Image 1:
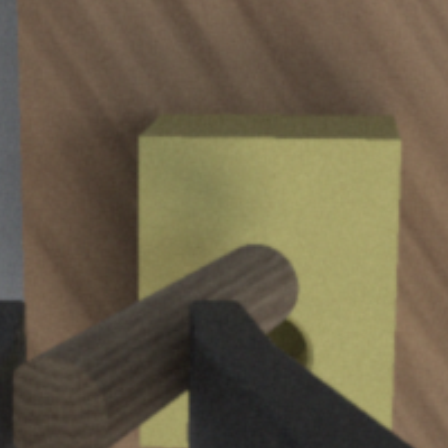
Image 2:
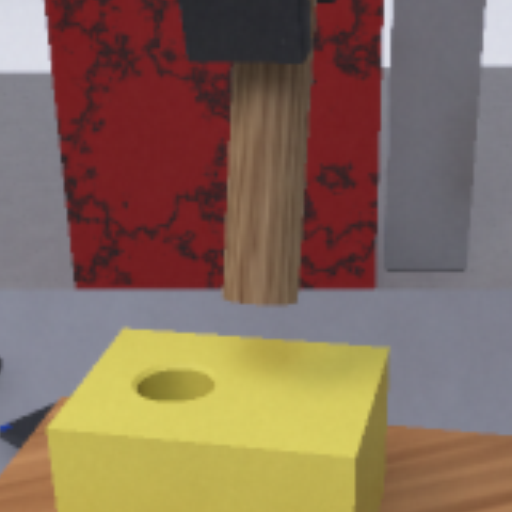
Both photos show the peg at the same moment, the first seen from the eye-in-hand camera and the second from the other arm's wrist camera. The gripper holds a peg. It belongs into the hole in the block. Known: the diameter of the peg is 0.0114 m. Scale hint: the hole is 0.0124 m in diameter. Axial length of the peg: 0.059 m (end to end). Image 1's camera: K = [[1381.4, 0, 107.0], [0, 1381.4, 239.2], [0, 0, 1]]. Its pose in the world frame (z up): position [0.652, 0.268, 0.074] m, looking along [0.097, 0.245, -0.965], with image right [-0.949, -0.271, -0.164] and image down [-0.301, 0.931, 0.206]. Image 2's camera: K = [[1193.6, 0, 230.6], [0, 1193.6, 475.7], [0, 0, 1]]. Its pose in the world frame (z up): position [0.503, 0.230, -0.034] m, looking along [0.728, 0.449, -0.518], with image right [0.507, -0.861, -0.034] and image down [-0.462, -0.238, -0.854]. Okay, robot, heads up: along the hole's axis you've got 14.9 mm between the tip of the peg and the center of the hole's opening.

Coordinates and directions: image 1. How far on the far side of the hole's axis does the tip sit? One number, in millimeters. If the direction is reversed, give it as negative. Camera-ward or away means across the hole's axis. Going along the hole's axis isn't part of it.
-13.8

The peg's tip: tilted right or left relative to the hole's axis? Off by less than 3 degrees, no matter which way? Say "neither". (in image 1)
right

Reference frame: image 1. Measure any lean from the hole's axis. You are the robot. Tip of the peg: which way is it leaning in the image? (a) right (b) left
a

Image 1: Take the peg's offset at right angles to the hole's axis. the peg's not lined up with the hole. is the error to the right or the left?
to the left

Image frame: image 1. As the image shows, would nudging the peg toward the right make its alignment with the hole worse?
No
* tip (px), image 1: (257, 285)
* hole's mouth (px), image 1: (265, 355)
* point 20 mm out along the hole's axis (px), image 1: (256, 399)
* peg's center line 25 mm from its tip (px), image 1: (187, 330)
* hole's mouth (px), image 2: (175, 381)
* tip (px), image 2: (260, 299)
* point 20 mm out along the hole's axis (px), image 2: (168, 263)
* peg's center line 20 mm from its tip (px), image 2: (267, 163)
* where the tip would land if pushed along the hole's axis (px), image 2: (262, 387)
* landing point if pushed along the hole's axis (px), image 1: (263, 260)

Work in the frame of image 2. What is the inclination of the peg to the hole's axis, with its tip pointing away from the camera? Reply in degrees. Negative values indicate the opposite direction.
-15

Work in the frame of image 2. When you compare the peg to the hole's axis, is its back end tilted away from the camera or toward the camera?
away
